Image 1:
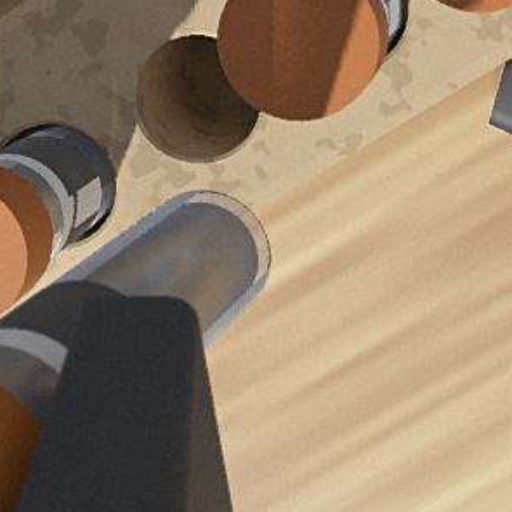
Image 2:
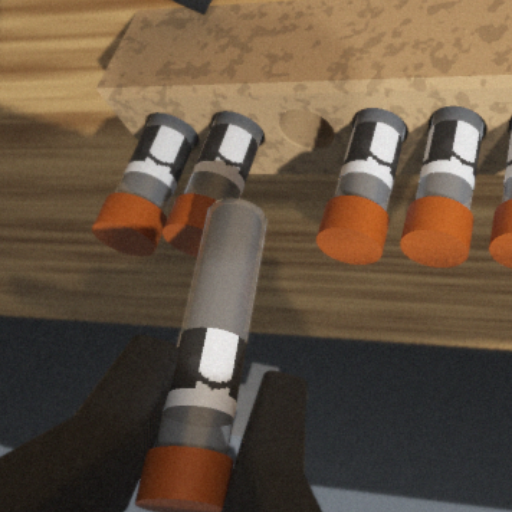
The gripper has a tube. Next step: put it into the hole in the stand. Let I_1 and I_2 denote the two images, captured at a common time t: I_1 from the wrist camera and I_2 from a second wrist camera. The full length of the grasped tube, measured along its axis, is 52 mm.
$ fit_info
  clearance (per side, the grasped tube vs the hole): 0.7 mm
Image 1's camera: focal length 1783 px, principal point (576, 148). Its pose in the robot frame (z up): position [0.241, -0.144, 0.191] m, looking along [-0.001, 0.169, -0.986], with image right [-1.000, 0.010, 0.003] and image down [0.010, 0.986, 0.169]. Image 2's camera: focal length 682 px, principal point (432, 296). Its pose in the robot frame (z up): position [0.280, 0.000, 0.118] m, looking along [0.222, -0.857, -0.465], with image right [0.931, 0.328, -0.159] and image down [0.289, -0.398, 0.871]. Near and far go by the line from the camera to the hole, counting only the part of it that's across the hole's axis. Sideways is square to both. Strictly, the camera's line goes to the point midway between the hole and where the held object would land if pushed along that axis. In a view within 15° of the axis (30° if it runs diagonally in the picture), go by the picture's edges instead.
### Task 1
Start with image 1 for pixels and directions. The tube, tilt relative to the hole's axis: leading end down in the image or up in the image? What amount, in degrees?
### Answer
up, 3°
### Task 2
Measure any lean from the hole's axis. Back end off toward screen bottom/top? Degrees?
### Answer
Toward screen bottom, 3°
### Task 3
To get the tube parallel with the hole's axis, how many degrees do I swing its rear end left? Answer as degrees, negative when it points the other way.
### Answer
-7
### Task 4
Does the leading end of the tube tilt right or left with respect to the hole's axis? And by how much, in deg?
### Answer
right, 7°
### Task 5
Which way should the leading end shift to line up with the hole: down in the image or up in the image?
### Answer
up
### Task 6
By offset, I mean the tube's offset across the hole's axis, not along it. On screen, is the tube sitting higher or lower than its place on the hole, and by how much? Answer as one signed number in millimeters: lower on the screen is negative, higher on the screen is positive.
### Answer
-8 mm
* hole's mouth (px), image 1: (197, 97)
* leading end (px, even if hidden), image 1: (210, 250)
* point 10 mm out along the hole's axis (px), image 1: (174, 113)
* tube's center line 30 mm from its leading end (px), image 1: (58, 380)
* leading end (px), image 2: (238, 213)
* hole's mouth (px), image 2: (306, 130)
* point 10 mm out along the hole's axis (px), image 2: (294, 167)
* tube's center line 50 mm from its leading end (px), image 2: (184, 492)
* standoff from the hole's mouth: 30 mm
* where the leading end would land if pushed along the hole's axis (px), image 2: (280, 94)
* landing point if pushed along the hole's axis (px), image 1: (271, 181)
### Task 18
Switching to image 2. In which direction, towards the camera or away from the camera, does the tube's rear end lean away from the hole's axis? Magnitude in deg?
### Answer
towards, 3°
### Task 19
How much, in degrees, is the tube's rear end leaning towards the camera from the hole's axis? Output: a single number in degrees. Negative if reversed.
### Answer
3
